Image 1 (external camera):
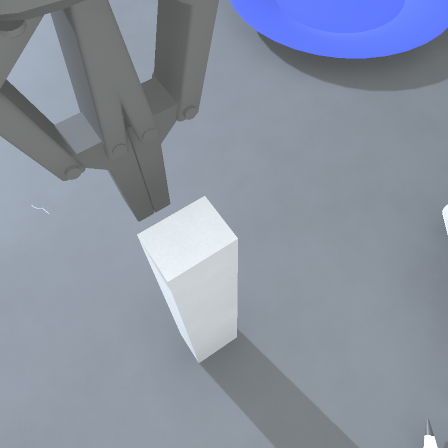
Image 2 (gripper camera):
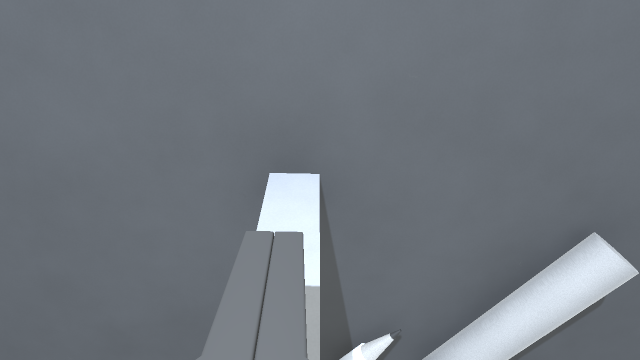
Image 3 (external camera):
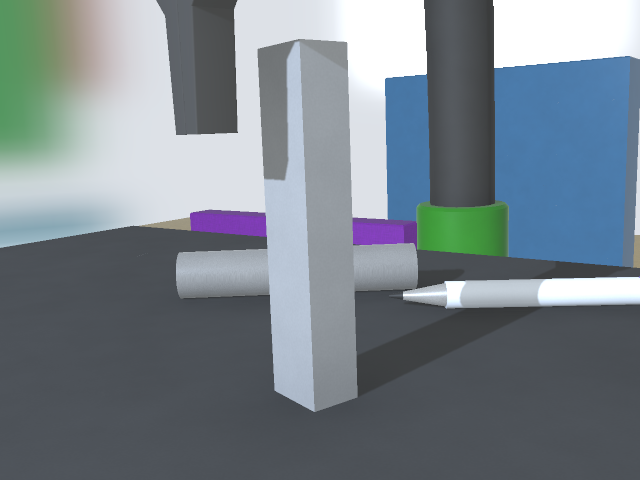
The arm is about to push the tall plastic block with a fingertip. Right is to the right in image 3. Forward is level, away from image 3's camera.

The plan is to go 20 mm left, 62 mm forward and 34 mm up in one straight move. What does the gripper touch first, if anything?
Nothing
